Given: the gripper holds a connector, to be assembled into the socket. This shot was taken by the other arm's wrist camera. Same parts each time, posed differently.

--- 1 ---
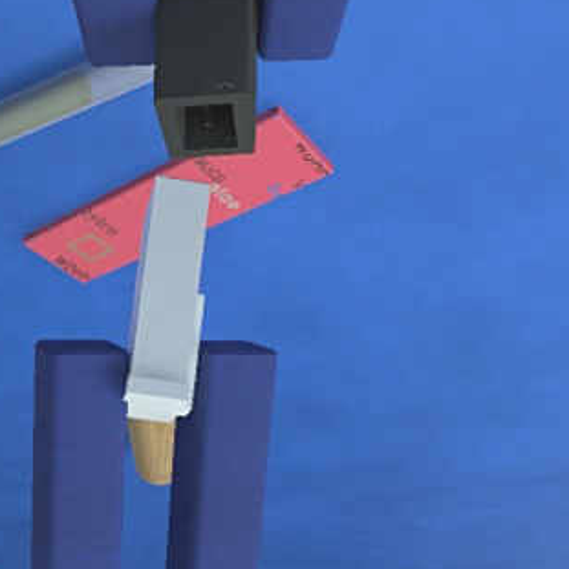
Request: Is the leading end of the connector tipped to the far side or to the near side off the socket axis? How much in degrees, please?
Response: 4° to the far side
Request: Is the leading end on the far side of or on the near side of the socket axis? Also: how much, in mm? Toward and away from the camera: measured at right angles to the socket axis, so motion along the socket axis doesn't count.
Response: 1.2 mm to the far side
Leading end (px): [176, 199]

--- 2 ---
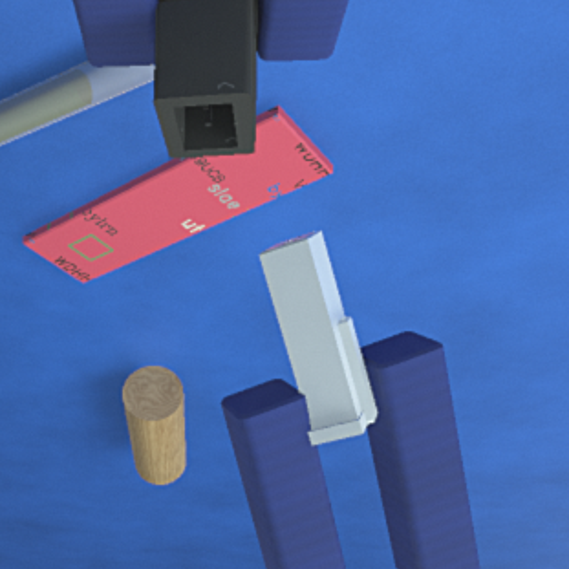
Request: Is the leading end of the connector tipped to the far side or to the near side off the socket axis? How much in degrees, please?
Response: 21° to the near side
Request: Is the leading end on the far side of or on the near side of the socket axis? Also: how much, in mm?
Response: 13.5 mm to the far side
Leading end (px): [290, 240]

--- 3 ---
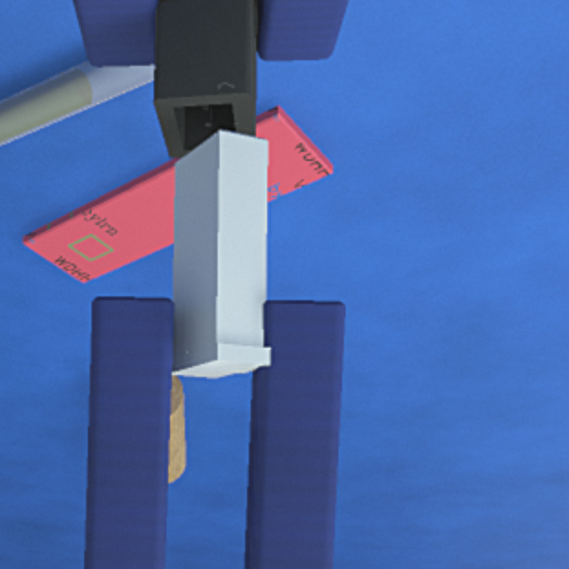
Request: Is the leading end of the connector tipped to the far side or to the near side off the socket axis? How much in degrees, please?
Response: 3° to the near side
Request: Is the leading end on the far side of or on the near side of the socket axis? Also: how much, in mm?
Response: 0.8 mm to the near side
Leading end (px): [219, 150]

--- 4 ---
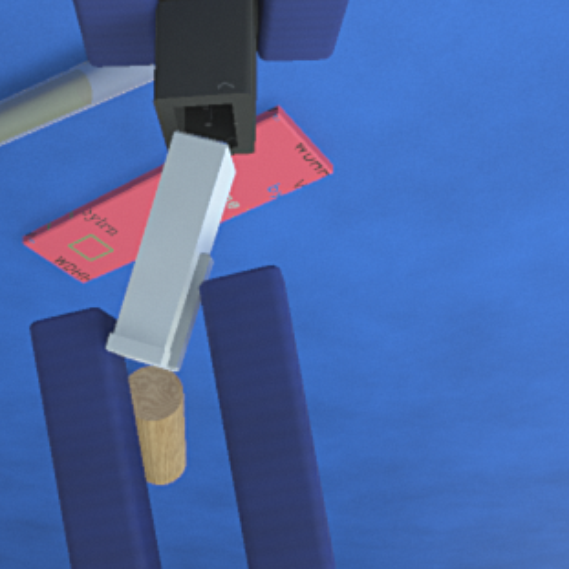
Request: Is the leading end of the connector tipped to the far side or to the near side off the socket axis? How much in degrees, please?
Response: 10° to the near side
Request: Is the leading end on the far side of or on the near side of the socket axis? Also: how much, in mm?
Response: 0.1 mm to the far side
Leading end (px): [206, 150]

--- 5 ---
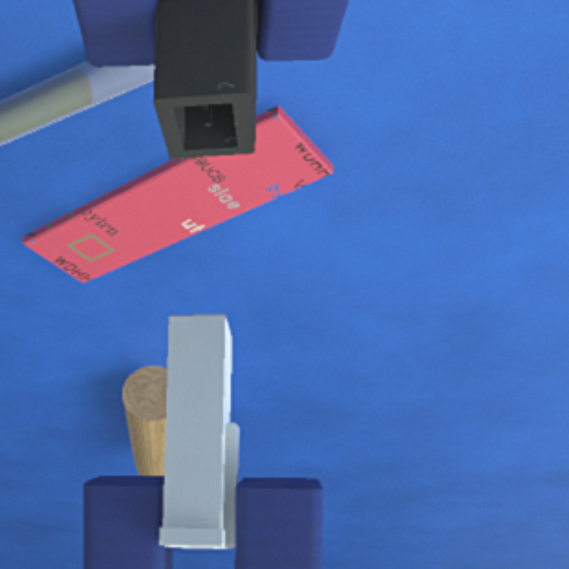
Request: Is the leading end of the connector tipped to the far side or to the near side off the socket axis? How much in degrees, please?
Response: 0°
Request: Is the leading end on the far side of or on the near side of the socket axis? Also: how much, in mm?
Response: 0.0 mm
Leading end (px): [201, 325]

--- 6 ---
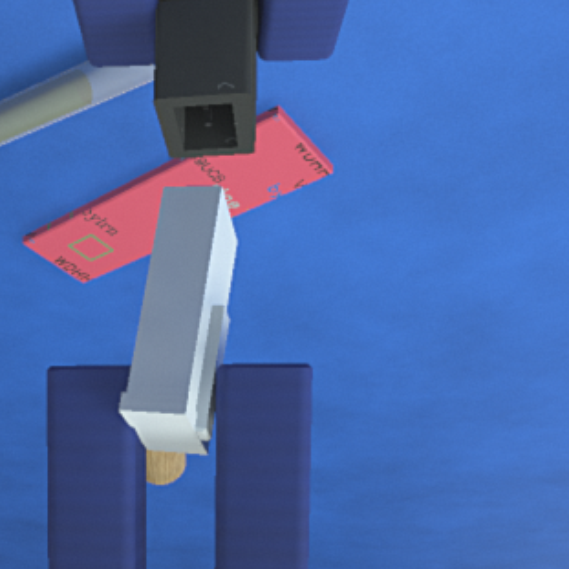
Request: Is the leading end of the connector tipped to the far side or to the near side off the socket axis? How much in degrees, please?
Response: 11° to the far side
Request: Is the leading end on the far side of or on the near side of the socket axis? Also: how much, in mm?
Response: 7.6 mm to the near side
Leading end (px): [202, 213]

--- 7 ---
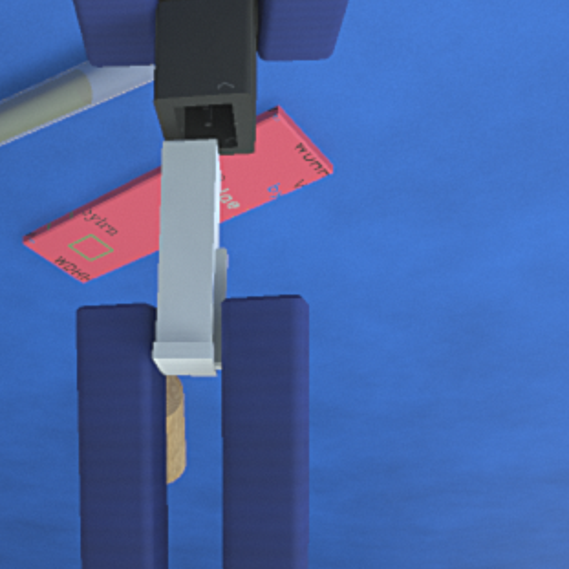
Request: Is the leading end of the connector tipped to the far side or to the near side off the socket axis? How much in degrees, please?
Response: 2° to the near side
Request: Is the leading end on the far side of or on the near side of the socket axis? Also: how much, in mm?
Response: 3.4 mm to the far side
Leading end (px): [192, 157]

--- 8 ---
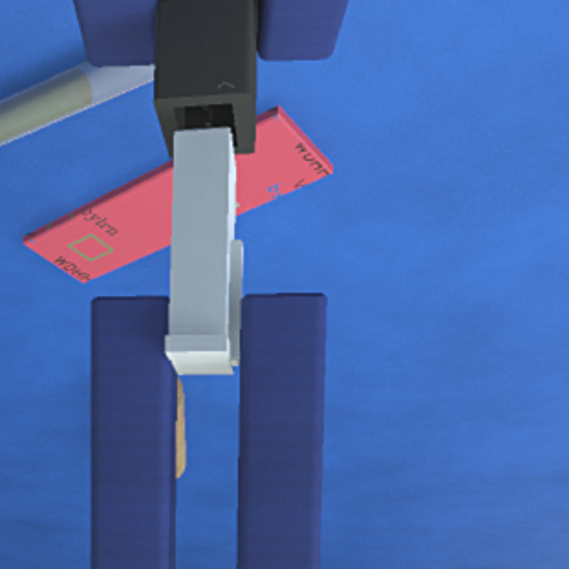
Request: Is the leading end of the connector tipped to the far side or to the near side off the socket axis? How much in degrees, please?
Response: 0°
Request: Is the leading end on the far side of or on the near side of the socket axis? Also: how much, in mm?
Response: 0.1 mm to the far side
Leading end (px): [206, 148]
